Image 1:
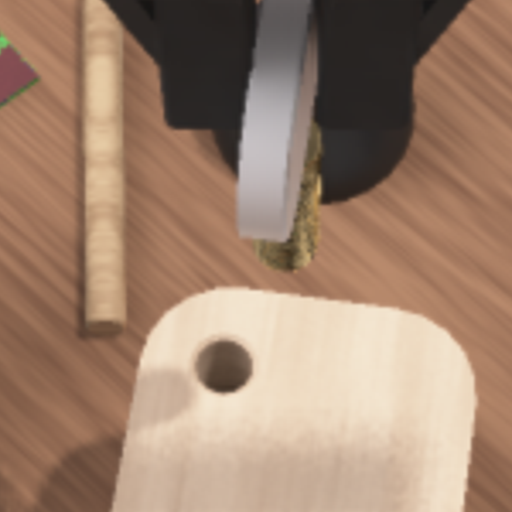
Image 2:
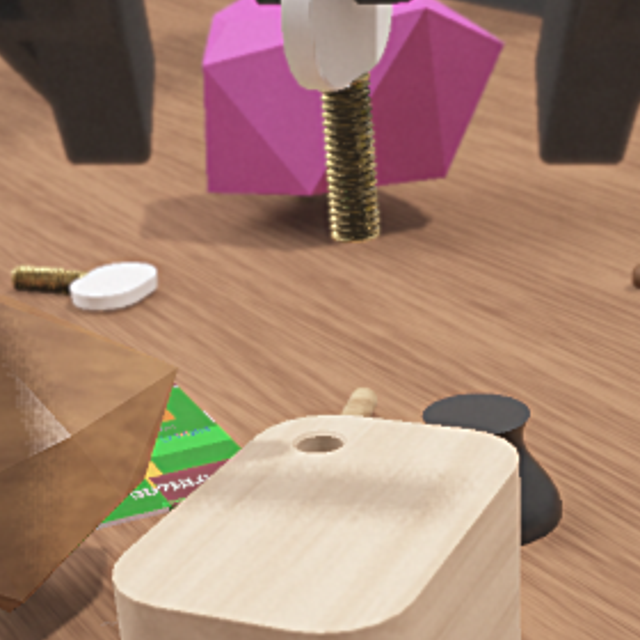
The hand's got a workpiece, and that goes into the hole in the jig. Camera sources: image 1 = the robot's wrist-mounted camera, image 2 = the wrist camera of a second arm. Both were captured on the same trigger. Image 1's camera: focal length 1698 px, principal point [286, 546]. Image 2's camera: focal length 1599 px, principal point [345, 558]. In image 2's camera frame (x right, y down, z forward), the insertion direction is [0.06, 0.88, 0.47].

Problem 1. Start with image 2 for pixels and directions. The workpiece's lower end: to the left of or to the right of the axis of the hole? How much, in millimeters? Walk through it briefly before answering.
Bottom at [355, 235], hole at [319, 441]
Gap along the axis ≈ 27.7 mm
Pushed straight in, it lands at [367, 445]
Its miss has a component of 47.8 px to the right
Scale that way ≈ 7.72 px/mm
Offset = 47.8 / 7.72 = 6.2 mm
So: 6.2 mm right

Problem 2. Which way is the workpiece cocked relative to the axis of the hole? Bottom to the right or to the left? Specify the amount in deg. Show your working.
Bottom at [355, 235]
20 mm back along its center line: [344, 67]
If it were straight, that would be at [346, 65]
The difference has a component of 2.4 px to the left
At about 8.71 px/mm, that's 2.4 / 8.71 = 0.3 mm
Its upper end leans asin(0.3 / 20) = 1° that way, so its bottom points to the right
So: 1 degree right

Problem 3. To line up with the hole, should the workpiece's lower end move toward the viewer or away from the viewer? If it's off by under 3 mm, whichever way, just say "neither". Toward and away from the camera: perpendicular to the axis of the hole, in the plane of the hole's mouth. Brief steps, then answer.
Image 2: bottom at [355, 235], hole at [319, 441]
Image 1: bottom at [285, 243], hole at [223, 364]
Let g be the gap along the axis, d the offset away from image 2's camera, and s the offset to the right in image 2
s ≈ 6.2 mm
In image 2 it looks 24.4 mm out along the axis: 0.92 g + 0.4 d - 0.01 s = 24.4
In image 1 it looks 10.3 mm out along the axis: 0.41 g + 0.9 d + 0.18 s = 10.3
Solving: g = 27.6 mm, d = -2.4 mm
So: neither
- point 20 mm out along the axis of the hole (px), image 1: [216, 278]
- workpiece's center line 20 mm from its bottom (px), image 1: [284, 133]
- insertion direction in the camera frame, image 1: [0.00, 0.30, 0.95]
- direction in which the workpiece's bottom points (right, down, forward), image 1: [0.00, 0.26, 0.96]
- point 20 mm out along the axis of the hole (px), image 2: [309, 293]
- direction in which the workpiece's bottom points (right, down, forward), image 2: [0.07, 0.86, 0.51]
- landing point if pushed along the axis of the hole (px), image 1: [285, 367]

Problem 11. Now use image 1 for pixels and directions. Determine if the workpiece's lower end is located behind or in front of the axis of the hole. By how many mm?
0.6 mm in front

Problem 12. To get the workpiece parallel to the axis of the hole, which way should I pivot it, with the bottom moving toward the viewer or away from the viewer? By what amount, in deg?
2 degrees toward

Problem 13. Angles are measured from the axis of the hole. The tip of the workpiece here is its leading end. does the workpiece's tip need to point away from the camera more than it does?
no
